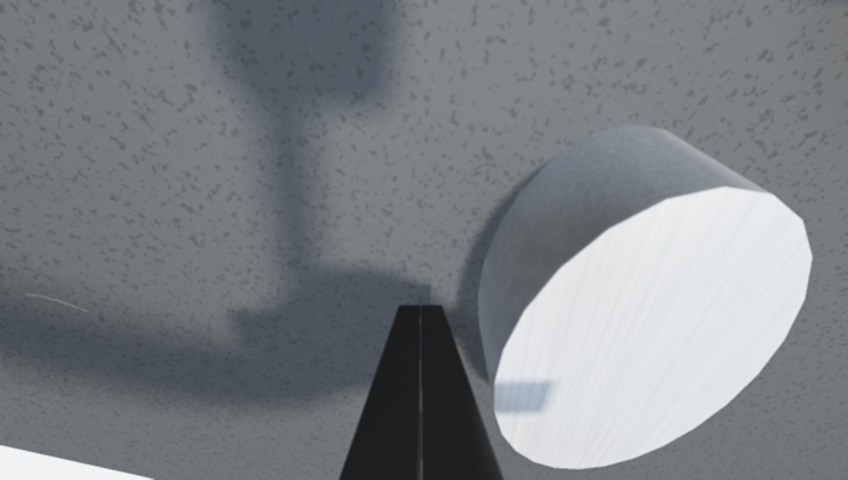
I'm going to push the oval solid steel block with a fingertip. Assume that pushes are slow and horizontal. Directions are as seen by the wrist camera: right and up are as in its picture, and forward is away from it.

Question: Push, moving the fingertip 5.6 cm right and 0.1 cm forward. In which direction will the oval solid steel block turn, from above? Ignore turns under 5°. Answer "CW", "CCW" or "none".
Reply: none

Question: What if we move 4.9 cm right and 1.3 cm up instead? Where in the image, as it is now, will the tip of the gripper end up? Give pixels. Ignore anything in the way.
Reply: [553, 278]

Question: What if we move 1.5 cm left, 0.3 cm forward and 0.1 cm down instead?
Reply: [380, 313]

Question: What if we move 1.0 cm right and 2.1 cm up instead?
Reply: [447, 256]

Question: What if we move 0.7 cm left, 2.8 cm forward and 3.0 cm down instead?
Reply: [404, 367]
